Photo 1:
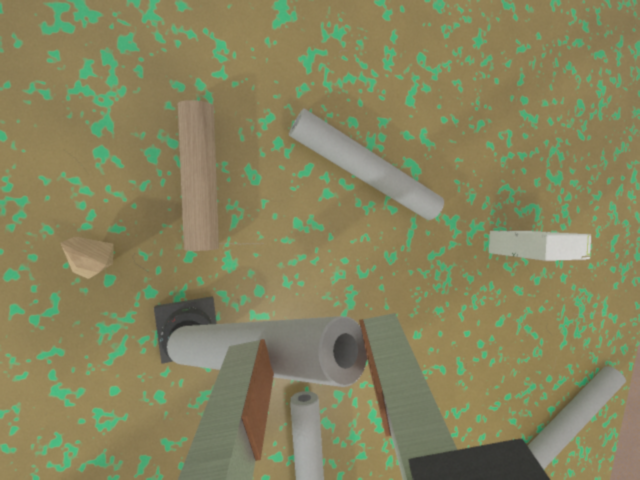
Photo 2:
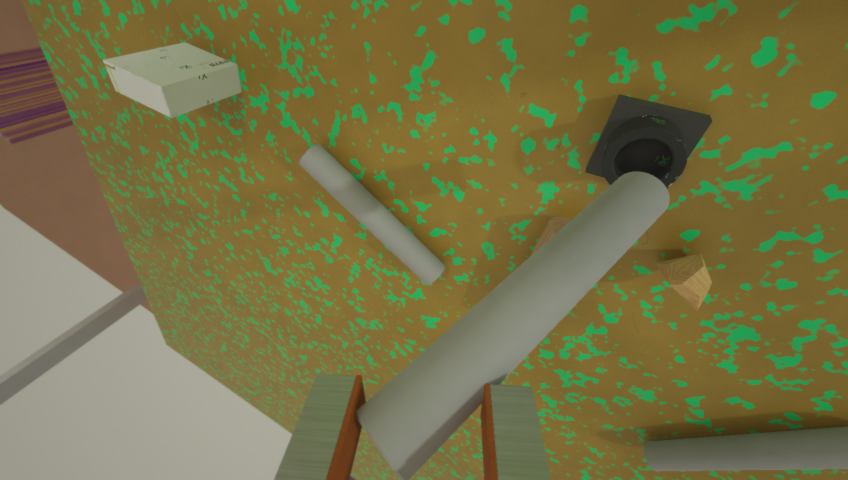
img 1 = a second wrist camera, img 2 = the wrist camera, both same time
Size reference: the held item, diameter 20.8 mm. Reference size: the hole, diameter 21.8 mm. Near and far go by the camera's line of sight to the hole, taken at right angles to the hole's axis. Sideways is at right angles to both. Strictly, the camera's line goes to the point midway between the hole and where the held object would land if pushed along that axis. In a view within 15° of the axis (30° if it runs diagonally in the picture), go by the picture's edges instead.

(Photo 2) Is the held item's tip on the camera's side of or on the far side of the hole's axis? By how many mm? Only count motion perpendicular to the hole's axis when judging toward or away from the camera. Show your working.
Photo 2: leading end at x=640, y=195, hole at x=642, y=163
Photo 1: leading end at x=186, y=345, hole at x=188, y=337
Let g be the gap along the axis, d the offset away from photo 2's camera, and s the offset to the right in photo 2
s ≈ -0.9 mm
In photo 2 it looks 12.2 mm out along the axis: 0.42 g + 0.91 d + 0.01 s = 12.2
In photo 1 it looks 3.8 mm out along the axis: 0.31 g - 0.8 d + 0.51 s = 3.8
Solving: g = 22.1 mm, d = 3.2 mm
=> Far side, 3.2 mm
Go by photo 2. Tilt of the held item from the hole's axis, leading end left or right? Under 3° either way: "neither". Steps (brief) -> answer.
Leading end at x=640, y=195
50 mm back along its center line: x=564, y=268
If it were straight, that would be at x=640, y=279
The difference has a component of 77.7 px left
At about 3.51 px/mm, that's 77.7 / 3.51 = 22.1 mm
Its tail end leans asin(22.1 / 50) = 26° that way, so its leading end points right
=> Right
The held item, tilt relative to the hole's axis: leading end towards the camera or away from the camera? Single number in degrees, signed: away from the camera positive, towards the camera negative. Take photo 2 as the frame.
-1
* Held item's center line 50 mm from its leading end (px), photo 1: x=227, y=346
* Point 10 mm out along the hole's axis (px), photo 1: x=188, y=343
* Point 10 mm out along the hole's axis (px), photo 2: x=642, y=173
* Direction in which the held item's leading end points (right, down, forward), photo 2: [0.75, -0.54, 0.38]
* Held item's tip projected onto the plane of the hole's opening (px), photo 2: x=639, y=170
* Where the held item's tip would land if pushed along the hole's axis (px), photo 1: x=186, y=333
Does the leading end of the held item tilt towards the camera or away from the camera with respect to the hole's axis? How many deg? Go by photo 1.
Away, 16°
